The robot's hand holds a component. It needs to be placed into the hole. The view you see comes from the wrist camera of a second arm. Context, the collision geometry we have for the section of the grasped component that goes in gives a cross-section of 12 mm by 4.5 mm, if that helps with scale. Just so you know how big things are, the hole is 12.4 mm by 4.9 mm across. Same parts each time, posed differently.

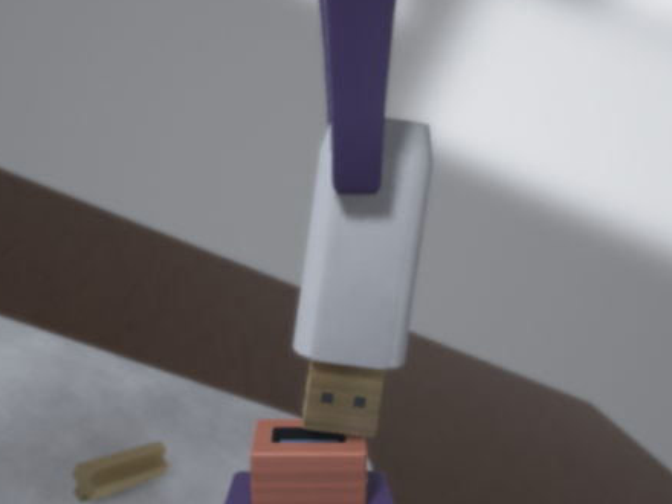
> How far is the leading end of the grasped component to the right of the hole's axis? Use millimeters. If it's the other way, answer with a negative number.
4.8

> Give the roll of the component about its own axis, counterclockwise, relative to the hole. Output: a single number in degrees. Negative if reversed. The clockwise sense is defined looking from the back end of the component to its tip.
0.0

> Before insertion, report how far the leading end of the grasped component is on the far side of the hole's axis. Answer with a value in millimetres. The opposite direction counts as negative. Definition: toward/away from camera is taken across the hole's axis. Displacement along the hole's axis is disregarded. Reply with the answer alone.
-0.3
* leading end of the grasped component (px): [337, 427]

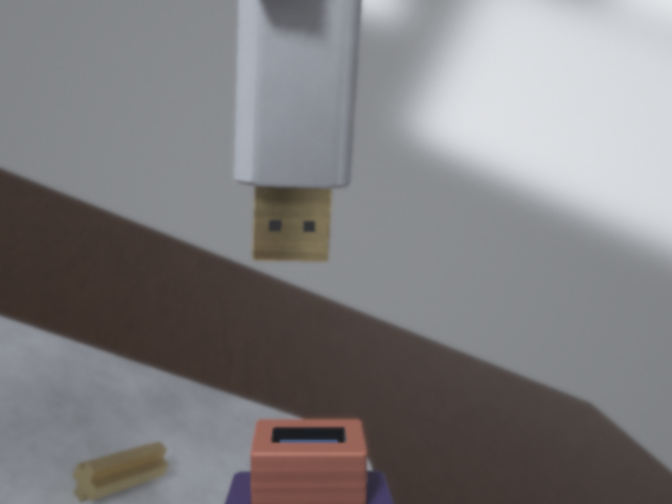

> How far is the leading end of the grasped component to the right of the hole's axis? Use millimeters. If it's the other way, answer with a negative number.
-3.1

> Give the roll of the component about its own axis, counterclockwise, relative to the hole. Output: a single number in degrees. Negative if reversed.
6.2

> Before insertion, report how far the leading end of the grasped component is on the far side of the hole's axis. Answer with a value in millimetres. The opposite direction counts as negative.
-0.1
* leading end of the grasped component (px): [289, 258]

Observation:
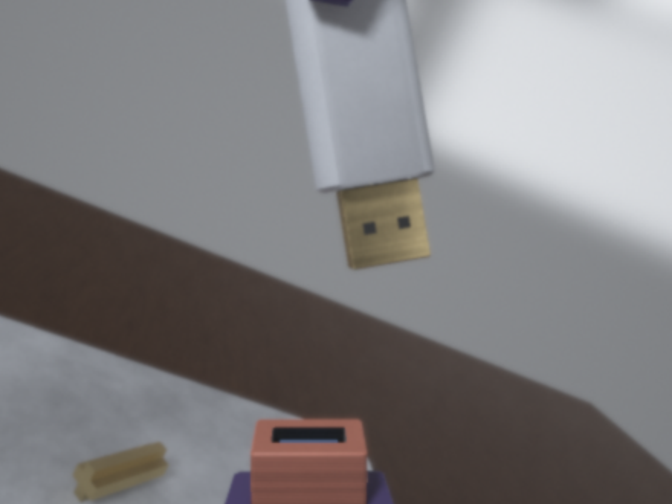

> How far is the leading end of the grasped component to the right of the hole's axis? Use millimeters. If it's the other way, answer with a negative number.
12.5

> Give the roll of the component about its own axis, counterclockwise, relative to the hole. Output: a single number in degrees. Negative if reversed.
7.9

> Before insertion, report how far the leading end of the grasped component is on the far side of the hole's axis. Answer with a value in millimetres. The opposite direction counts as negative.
-4.6
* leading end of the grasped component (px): [389, 262]

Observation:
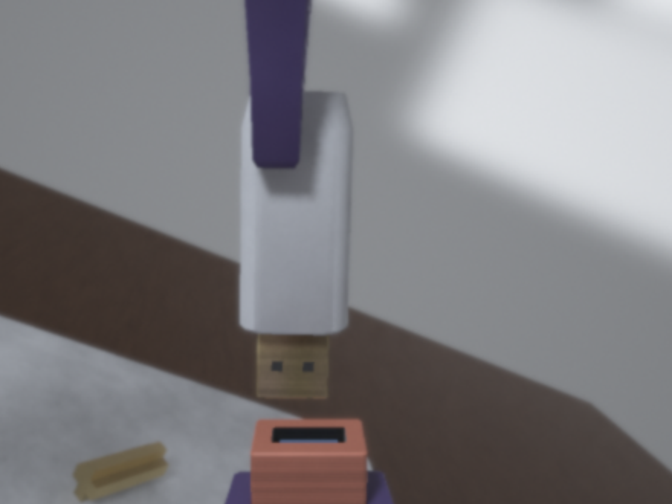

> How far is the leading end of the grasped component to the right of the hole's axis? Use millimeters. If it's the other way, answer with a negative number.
-2.8

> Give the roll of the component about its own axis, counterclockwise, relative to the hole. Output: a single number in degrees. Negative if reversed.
0.0

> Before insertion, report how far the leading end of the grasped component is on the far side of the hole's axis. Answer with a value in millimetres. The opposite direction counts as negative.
4.6
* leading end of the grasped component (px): [292, 392]

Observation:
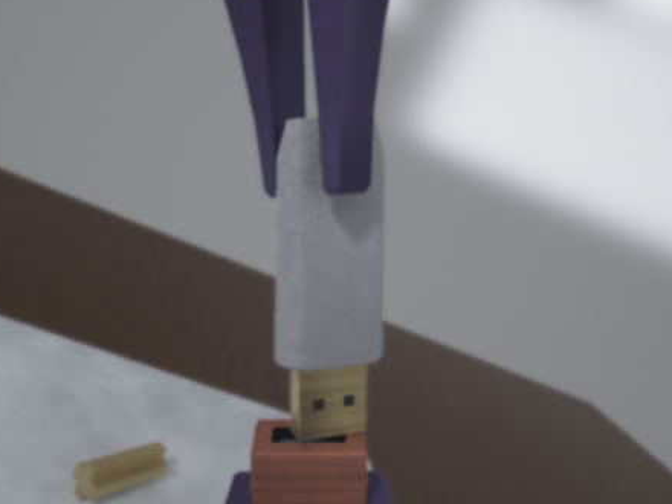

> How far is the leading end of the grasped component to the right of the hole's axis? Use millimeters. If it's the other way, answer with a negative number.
3.2

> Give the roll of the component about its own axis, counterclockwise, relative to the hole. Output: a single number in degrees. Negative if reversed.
19.5

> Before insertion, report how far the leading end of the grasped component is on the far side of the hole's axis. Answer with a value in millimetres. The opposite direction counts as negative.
0.1
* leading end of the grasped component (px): [328, 431]

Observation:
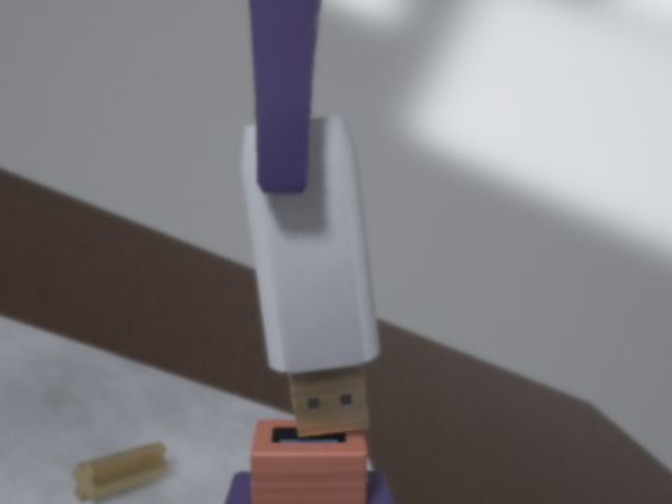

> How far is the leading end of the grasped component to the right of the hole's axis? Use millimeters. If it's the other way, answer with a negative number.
4.1

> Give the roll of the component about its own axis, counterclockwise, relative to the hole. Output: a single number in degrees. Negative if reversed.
0.0

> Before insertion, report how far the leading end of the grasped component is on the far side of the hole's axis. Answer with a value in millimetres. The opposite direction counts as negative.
1.0
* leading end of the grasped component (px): [333, 426]

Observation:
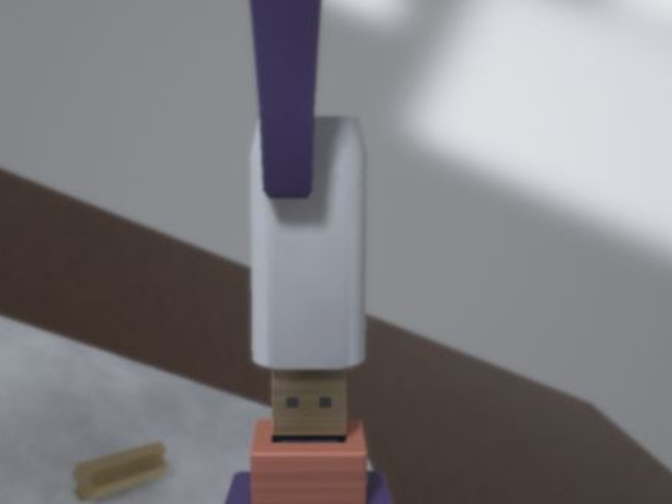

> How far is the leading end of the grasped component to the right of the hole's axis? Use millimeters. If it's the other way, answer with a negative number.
0.0

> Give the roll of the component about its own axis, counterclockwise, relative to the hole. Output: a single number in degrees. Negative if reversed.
0.0

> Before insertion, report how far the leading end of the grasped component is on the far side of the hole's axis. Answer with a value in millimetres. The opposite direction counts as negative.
0.0
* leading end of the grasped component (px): [308, 428]

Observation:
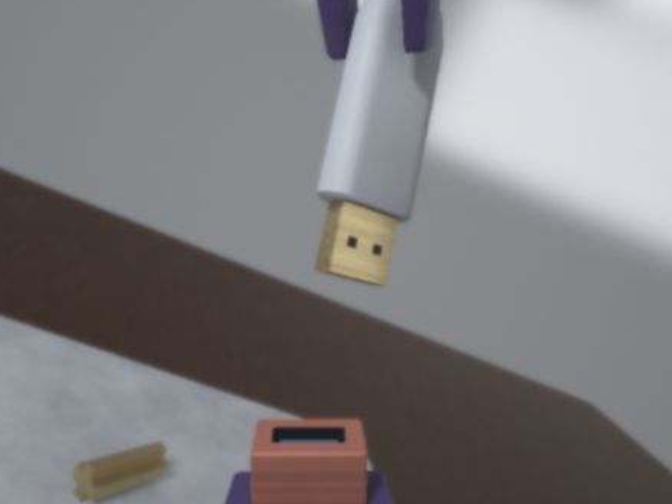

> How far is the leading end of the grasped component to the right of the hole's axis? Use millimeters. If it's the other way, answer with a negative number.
6.8

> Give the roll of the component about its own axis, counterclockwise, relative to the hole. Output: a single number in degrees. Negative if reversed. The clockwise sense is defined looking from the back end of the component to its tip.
30.0

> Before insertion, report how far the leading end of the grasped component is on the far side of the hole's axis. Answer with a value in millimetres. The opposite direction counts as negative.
3.1
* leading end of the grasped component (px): [349, 278]
